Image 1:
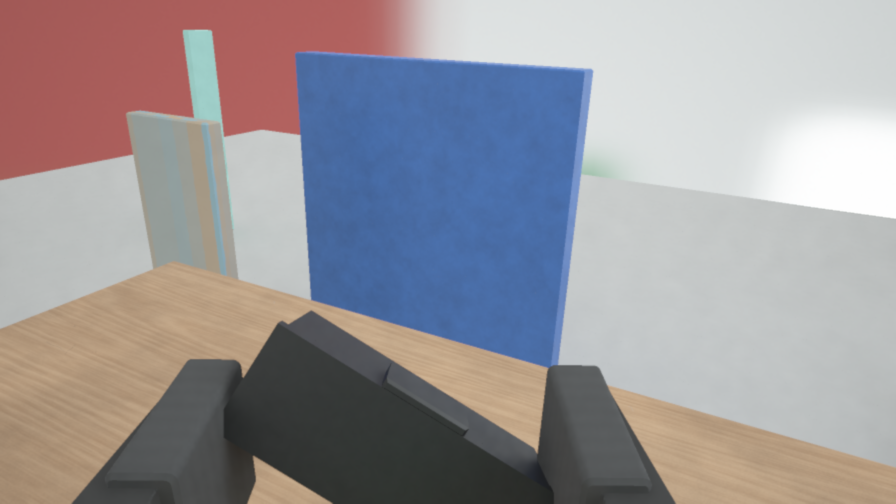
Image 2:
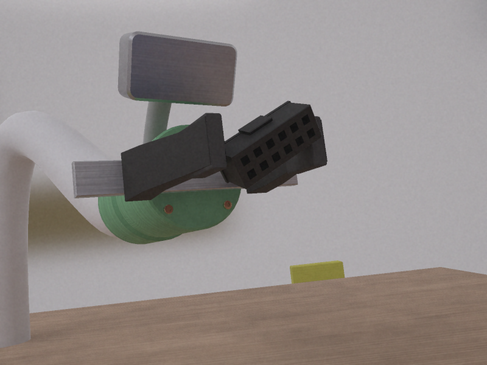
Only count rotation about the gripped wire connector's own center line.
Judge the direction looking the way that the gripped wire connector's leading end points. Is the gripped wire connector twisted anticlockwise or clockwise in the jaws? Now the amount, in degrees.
Clockwise, 31°
